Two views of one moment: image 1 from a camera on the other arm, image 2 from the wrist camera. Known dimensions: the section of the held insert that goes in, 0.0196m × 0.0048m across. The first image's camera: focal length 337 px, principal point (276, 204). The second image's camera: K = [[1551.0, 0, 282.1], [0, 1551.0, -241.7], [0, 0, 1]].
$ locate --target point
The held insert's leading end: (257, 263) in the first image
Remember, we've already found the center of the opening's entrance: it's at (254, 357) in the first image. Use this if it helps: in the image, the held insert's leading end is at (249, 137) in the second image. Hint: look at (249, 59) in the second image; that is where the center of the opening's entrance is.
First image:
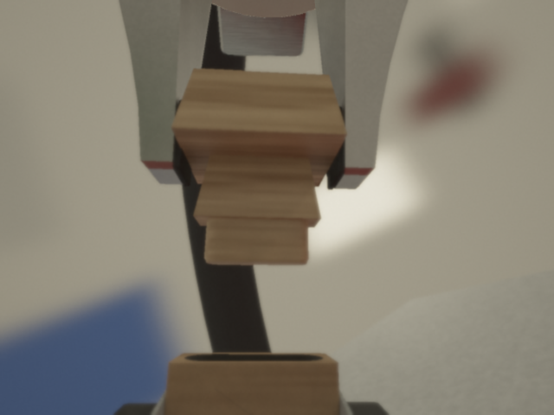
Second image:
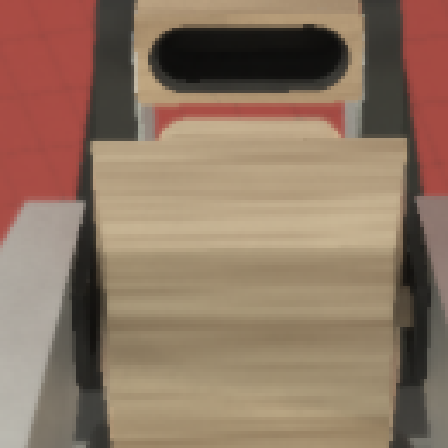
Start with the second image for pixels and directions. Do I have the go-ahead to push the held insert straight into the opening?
Yes. It's lined up and straight, so slide it straight in.

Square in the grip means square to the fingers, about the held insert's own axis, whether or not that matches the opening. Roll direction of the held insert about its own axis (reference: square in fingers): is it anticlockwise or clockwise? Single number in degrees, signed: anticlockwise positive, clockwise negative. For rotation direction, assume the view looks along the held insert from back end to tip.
0

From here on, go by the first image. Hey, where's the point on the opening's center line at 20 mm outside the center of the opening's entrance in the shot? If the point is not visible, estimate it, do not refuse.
(257, 243)

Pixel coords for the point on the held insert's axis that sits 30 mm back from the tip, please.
(260, 121)

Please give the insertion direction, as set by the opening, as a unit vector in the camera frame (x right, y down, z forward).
[-0.01, 0.96, -0.29]

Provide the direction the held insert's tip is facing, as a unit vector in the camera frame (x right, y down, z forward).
[-0.01, 0.96, -0.29]

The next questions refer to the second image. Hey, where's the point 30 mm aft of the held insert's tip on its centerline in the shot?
(250, 326)

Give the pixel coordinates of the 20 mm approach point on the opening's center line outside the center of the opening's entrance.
(249, 157)

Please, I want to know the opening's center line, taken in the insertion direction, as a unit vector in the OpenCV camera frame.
[-0.02, -0.34, 0.94]

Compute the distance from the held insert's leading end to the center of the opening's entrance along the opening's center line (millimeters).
16 mm

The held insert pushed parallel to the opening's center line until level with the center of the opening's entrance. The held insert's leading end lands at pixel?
(249, 59)

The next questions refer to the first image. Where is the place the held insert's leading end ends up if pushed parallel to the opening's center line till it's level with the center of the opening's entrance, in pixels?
(254, 357)
